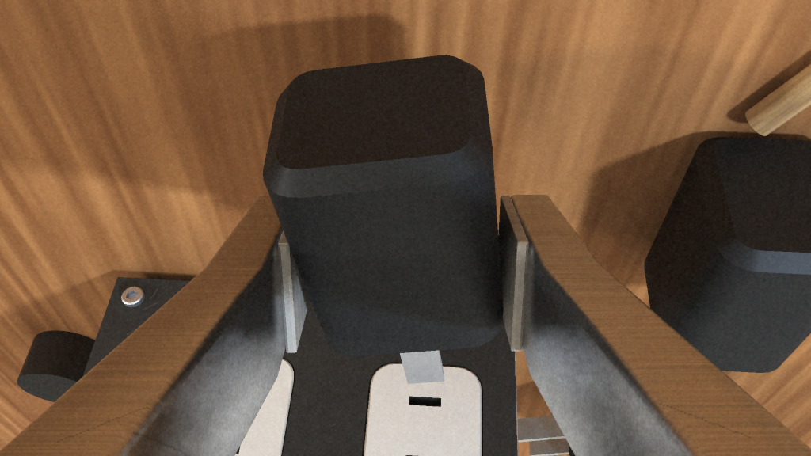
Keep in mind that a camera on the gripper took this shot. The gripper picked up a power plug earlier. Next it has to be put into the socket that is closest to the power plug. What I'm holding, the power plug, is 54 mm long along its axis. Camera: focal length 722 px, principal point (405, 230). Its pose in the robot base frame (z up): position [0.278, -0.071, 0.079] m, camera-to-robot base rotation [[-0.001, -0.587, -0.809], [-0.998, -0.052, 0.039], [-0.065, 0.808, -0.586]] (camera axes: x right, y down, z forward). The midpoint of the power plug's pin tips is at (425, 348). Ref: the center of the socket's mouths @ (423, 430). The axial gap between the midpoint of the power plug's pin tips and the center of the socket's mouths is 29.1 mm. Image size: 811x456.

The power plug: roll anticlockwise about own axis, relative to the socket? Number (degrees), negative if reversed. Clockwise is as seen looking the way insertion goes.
4

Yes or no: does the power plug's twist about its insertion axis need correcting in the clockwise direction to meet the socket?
Yes

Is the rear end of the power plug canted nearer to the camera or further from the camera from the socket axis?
further

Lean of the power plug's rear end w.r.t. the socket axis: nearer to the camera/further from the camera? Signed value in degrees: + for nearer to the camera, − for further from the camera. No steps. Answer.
-6

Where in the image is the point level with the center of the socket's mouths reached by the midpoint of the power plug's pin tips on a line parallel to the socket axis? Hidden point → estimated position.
(422, 411)

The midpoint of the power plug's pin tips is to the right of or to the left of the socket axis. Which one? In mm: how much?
0.4 mm left

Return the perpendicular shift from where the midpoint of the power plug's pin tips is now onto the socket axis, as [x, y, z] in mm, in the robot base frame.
[0.0, -0.4, 4.1]

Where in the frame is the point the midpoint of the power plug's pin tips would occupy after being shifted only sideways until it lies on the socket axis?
(426, 370)

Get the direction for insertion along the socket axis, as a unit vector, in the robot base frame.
[-1.00, 0.00, 0.00]

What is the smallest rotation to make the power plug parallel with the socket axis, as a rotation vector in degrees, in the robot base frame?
[0, -6, -8]

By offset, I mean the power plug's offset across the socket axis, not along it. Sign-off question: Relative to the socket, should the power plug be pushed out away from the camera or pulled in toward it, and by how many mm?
In toward the camera, 4.1 mm

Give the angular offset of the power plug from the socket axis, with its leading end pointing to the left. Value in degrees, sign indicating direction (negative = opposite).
-8

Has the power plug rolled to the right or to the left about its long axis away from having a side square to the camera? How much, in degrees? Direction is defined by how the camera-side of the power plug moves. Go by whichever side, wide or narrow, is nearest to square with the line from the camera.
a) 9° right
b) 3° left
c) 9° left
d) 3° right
c

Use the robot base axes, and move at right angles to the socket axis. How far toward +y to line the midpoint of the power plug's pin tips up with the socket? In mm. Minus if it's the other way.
-0.4

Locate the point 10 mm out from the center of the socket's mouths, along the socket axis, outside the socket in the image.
(424, 411)

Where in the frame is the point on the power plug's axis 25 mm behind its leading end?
(406, 258)

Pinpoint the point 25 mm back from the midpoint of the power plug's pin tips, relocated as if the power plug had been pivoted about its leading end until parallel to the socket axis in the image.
(429, 273)
